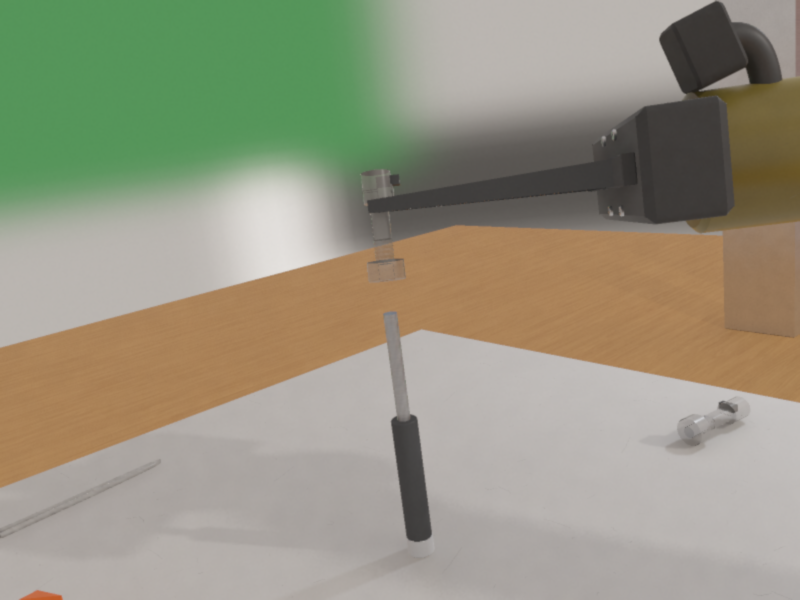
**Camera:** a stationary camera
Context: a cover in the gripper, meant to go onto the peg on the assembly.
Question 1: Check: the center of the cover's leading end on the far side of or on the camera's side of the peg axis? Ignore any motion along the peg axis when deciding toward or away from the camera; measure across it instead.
Far side
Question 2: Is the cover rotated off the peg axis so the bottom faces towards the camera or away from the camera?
Towards
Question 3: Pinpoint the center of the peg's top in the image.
(390, 313)
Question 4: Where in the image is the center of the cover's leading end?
(387, 280)
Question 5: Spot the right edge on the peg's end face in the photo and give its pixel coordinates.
(397, 312)
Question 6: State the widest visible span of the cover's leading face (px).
37 px
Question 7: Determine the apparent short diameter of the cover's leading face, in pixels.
2 px
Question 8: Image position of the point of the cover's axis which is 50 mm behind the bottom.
(376, 183)
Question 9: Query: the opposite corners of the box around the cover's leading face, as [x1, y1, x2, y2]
[368, 278, 405, 282]
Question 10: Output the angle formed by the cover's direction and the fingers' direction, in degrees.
90°
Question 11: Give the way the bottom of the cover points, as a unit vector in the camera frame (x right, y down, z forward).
[0.11, 0.99, -0.03]
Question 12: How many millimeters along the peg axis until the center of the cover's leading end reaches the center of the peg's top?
16.2 mm
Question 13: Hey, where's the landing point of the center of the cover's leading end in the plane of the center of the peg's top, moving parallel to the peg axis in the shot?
(391, 311)
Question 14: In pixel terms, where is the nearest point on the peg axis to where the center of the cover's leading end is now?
(385, 282)
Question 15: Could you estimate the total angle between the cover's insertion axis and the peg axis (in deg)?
15°
